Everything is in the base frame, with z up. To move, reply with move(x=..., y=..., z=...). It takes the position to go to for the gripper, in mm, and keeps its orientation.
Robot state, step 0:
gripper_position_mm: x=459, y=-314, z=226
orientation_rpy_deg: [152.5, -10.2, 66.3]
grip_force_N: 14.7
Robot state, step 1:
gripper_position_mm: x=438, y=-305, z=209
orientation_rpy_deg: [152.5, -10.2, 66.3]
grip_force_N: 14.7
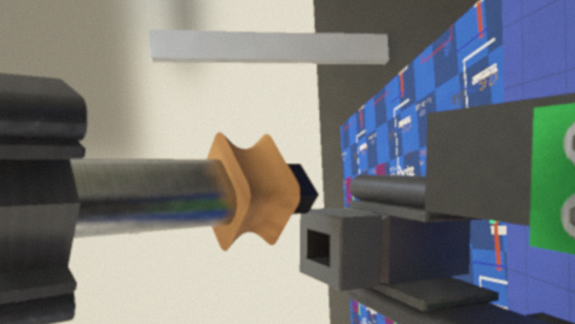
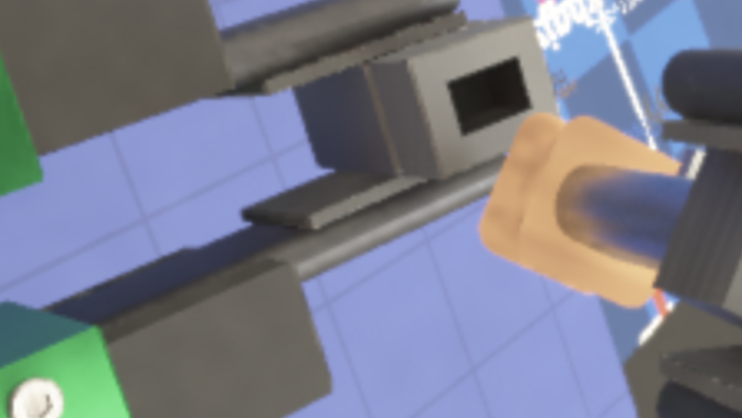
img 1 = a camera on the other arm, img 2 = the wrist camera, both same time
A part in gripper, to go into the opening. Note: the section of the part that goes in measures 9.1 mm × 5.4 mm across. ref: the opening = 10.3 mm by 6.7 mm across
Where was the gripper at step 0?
x=459, y=-314, z=226
